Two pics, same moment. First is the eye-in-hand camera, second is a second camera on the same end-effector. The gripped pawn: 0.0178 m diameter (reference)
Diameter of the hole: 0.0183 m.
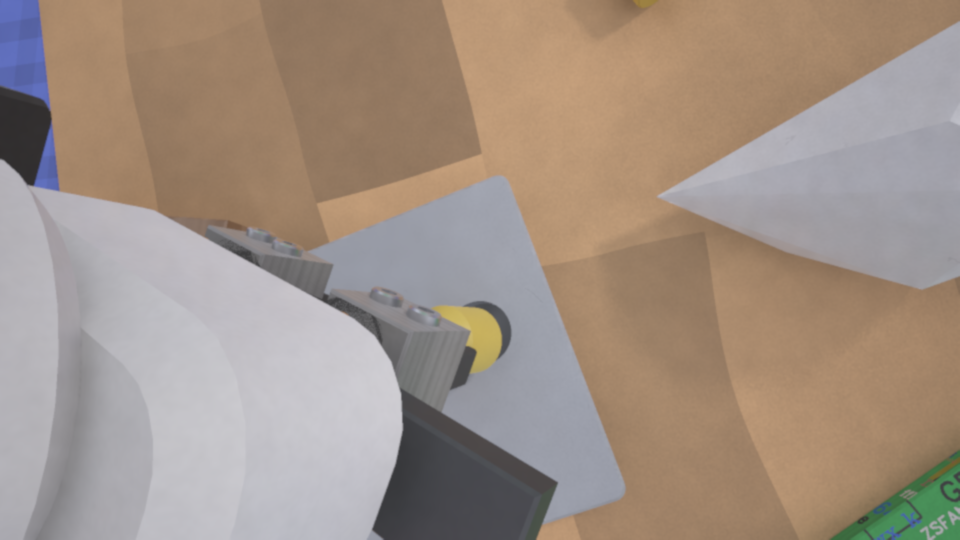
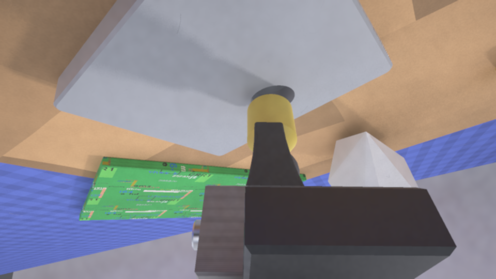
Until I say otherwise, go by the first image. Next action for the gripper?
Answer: Swing the gripped pawn's tail end 18.7° to the right, pivoting on its leading end. Move the gripped pawn 0.8 mm to the right and 2.1 mm toward the top of the picture. Then slide it straight in.
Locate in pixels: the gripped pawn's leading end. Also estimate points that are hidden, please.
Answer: (473, 339)
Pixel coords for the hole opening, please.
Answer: (479, 332)
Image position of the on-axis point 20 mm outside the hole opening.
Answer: (466, 330)
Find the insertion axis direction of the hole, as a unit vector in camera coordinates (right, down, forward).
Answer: [0.17, 0.14, 0.97]
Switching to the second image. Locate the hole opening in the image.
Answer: (272, 99)
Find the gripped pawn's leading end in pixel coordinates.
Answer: (269, 111)
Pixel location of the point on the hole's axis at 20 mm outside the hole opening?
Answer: (282, 143)
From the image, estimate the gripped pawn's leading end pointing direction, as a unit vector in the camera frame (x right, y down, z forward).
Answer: [0.00, -0.73, 0.68]
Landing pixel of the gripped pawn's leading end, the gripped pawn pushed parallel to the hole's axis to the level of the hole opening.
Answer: (267, 100)
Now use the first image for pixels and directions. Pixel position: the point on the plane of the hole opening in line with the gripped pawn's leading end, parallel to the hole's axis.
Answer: (477, 340)
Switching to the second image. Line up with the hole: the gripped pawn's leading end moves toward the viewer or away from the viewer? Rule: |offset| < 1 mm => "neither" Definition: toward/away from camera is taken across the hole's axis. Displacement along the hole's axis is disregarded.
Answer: neither
